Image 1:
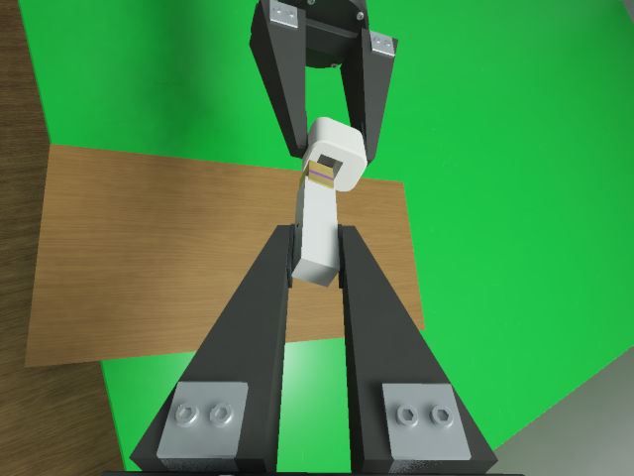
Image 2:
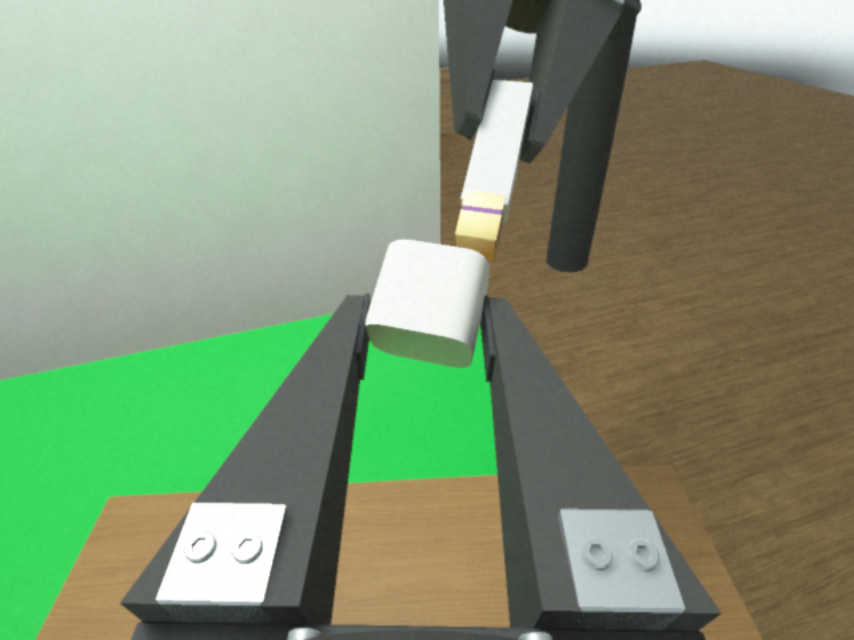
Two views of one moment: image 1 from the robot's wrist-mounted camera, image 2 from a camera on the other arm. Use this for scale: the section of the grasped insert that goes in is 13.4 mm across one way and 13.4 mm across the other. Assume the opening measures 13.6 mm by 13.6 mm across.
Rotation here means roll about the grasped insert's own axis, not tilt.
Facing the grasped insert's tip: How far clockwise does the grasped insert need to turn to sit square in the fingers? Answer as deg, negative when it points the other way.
+23
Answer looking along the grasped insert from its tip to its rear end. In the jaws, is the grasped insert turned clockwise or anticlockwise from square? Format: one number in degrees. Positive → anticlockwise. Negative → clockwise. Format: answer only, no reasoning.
+23
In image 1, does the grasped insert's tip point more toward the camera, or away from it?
away
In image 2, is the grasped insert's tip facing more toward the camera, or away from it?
toward
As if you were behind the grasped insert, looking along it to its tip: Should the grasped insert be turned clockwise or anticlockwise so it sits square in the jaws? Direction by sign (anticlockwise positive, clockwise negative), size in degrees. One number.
+23
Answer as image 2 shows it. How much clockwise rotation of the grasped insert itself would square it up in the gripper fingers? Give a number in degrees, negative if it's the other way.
+23
